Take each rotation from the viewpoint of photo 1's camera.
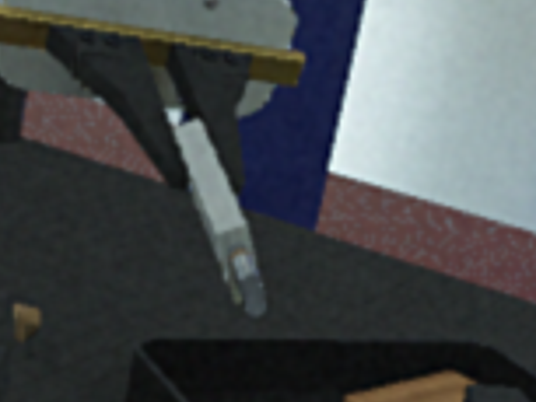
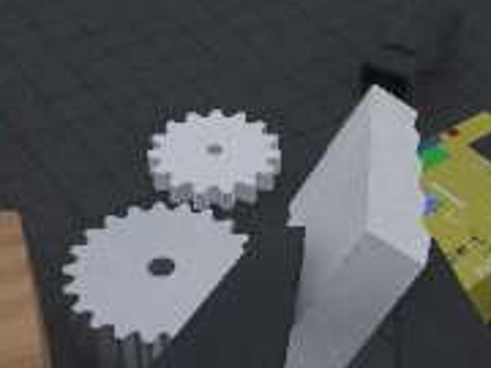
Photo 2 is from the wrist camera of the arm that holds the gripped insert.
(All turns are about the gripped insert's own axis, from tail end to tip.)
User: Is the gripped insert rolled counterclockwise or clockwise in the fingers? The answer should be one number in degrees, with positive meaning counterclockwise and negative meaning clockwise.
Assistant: 29

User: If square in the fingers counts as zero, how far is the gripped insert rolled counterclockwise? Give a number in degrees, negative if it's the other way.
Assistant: 29
